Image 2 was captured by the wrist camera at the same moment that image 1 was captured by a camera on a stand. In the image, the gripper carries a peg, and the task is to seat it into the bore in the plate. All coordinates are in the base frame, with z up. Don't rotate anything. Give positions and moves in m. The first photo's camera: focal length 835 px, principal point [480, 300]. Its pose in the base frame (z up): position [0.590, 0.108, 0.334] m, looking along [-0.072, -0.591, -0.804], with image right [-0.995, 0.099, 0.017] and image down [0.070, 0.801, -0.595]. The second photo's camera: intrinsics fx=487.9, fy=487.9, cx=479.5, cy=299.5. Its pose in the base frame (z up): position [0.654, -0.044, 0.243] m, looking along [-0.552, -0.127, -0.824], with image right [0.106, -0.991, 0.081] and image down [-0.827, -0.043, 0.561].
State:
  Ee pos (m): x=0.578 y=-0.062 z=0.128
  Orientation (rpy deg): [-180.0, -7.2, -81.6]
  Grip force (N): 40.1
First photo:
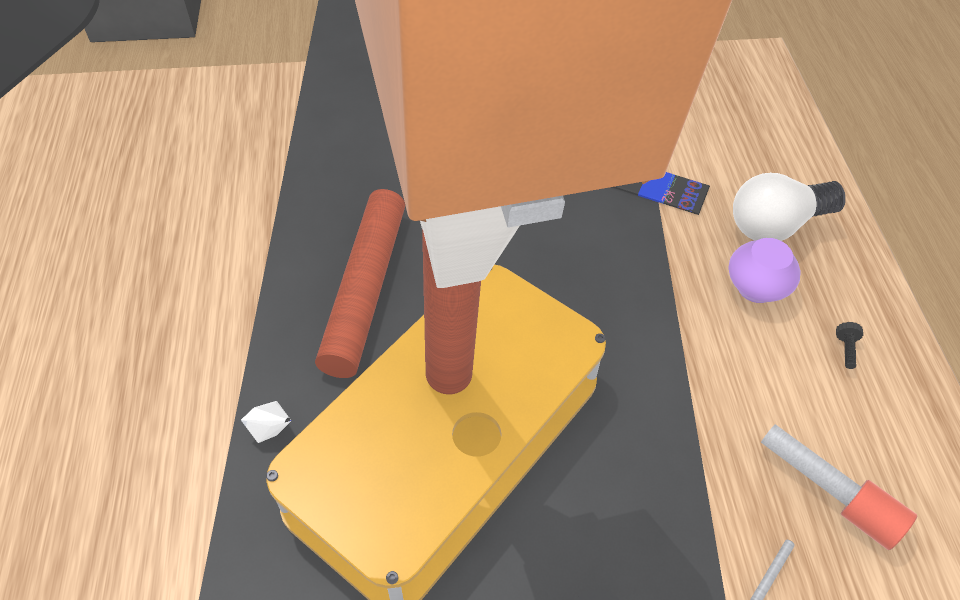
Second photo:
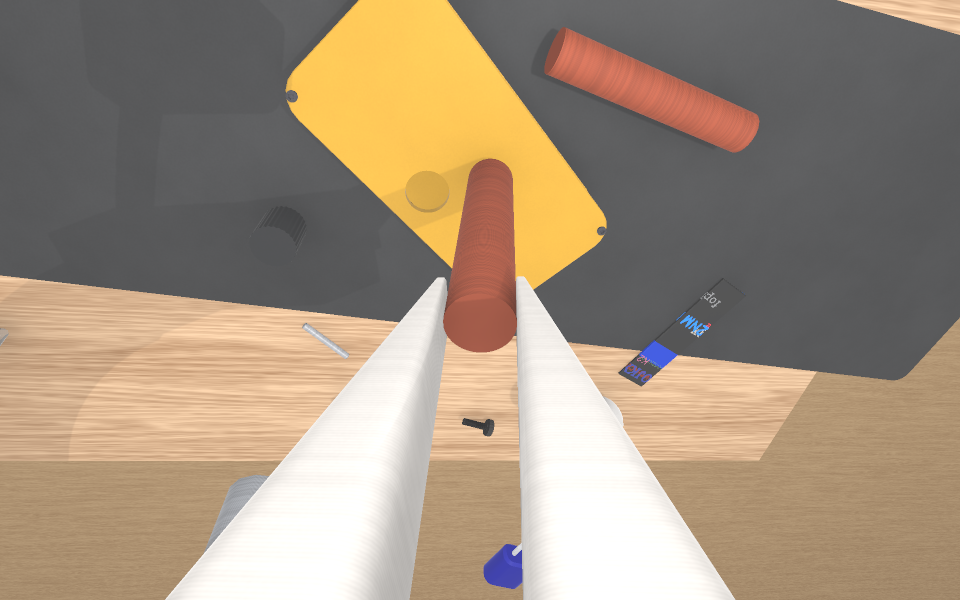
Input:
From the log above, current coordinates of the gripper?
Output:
x=0.578 y=-0.062 z=0.128
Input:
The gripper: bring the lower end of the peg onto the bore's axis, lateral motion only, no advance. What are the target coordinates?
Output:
x=0.569 y=-0.035 z=0.128
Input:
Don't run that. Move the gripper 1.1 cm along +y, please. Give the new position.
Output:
x=0.578 y=-0.051 z=0.128
